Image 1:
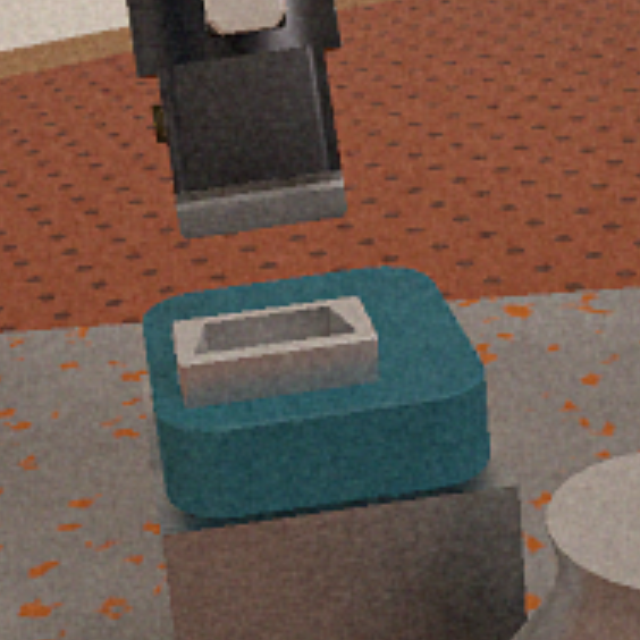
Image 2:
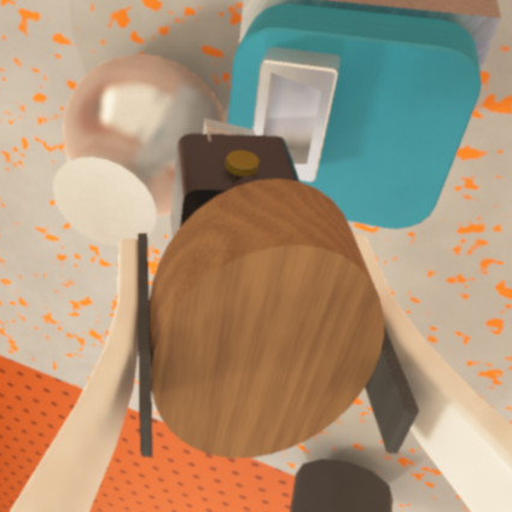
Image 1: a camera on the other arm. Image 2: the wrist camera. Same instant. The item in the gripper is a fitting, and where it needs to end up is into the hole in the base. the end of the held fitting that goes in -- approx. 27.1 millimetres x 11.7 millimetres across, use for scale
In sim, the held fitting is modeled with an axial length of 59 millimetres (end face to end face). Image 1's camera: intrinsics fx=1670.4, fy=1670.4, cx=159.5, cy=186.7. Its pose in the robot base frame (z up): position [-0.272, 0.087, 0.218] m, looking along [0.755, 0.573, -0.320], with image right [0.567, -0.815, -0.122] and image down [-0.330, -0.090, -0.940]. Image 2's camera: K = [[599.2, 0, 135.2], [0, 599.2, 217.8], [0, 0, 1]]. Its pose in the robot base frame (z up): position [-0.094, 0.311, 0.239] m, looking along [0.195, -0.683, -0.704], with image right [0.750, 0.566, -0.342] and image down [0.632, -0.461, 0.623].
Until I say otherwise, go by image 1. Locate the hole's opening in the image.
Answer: (271, 328)

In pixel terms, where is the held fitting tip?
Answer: (263, 228)

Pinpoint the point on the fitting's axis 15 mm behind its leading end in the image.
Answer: (250, 137)

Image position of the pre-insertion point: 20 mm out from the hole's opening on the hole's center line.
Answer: (259, 222)

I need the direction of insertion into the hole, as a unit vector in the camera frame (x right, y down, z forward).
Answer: [0.12, 0.94, 0.32]

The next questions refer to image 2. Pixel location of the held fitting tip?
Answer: (222, 164)

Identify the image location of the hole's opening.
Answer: (288, 125)

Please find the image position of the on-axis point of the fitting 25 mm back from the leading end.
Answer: (235, 233)

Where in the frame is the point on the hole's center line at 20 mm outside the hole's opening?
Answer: (275, 167)

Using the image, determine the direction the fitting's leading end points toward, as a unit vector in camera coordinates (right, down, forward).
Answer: [0.00, -0.65, 0.76]

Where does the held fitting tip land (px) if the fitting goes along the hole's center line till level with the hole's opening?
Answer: (243, 116)

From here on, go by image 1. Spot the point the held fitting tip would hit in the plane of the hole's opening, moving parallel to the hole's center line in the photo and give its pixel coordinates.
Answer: (278, 357)

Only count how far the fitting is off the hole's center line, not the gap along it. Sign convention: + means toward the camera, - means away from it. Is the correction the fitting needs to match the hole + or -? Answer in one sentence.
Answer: The correction is -.

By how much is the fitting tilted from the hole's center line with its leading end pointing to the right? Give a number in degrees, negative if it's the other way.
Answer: 2

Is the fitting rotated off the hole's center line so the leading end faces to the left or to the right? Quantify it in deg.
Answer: 2° right

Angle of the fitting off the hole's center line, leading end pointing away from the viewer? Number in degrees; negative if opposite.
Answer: -20

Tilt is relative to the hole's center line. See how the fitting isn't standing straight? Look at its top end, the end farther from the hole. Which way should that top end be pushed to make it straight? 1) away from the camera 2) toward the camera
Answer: 2

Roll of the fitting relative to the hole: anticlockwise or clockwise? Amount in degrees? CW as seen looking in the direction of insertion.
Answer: 3° clockwise

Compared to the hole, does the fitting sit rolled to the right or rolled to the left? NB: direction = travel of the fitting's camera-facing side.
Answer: left

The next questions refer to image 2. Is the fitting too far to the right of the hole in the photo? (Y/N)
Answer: N

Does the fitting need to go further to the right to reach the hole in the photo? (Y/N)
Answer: Y
